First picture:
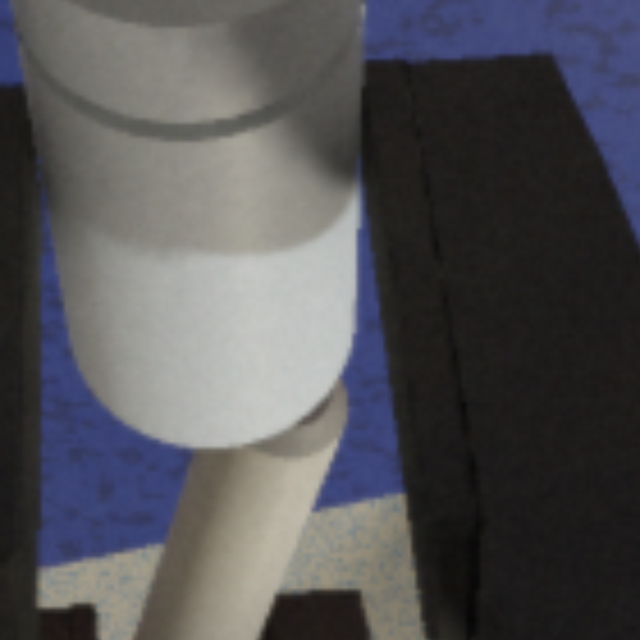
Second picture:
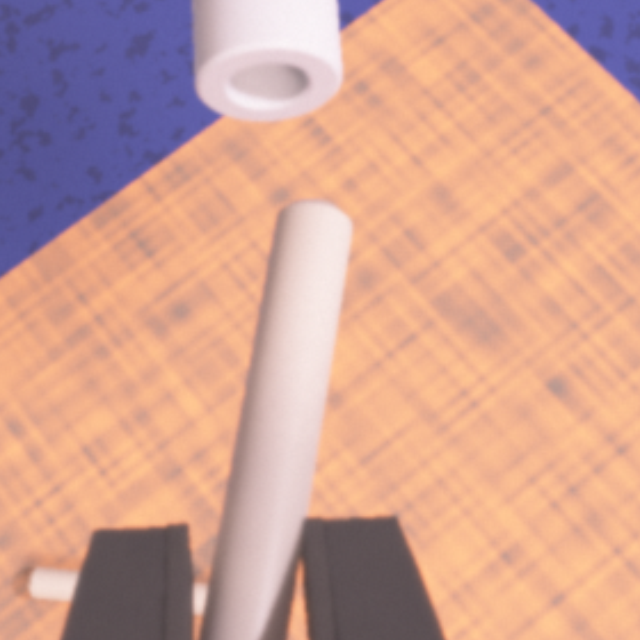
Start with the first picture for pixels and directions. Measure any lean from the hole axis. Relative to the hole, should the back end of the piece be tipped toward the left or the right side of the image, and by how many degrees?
Toward the right side, 12 degrees
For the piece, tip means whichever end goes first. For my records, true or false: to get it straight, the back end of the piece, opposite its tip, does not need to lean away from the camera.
False
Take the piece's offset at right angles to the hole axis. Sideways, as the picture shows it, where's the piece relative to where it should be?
Too far right
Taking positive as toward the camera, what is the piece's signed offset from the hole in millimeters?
-2 mm
